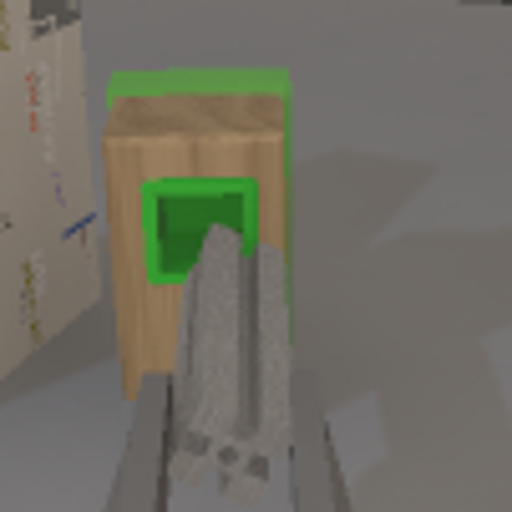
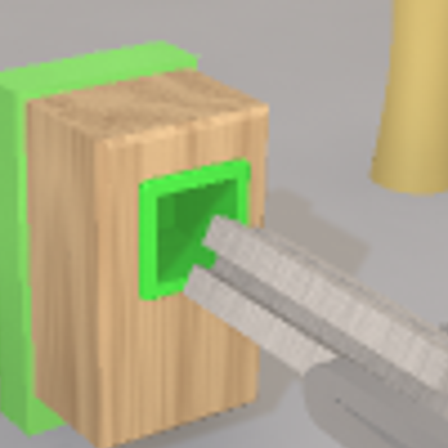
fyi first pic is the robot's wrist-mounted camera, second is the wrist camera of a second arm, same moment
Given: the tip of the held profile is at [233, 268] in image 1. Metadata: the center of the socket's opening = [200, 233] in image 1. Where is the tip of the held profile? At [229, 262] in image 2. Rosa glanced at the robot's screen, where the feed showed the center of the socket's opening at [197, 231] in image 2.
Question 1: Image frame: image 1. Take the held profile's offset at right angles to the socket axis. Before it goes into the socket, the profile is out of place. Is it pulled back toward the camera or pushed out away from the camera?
Pushed out
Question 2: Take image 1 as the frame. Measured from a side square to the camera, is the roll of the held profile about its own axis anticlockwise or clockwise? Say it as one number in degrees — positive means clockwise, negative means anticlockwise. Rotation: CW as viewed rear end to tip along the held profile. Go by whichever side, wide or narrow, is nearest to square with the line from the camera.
23
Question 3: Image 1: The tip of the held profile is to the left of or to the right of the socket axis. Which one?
right
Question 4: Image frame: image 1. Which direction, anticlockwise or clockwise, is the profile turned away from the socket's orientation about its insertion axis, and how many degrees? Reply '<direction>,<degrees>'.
clockwise,26
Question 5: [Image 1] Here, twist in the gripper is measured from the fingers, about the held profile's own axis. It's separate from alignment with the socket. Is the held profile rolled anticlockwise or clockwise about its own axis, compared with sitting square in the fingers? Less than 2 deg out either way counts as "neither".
clockwise
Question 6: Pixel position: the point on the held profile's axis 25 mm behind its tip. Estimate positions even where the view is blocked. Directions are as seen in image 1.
[231, 333]
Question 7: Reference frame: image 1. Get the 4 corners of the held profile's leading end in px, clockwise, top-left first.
[213, 222], [284, 251], [252, 313], [182, 285]
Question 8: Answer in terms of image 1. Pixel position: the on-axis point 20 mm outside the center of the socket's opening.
[196, 281]
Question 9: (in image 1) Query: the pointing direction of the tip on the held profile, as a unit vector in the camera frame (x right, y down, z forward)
[-0.06, -0.51, 0.86]
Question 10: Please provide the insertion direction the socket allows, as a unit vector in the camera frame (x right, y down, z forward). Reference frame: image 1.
[-0.06, -0.51, 0.86]
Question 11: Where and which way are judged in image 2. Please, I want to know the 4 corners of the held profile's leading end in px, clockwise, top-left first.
[214, 214], [276, 232], [244, 308], [182, 293]
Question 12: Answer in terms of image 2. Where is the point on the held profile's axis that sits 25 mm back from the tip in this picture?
[316, 316]
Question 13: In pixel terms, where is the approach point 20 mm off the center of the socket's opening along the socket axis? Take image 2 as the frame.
[264, 272]
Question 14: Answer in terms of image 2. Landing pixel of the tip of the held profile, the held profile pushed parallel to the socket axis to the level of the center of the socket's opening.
[225, 259]
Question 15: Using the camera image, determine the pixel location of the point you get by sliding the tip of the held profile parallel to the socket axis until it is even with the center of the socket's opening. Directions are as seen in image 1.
[233, 265]
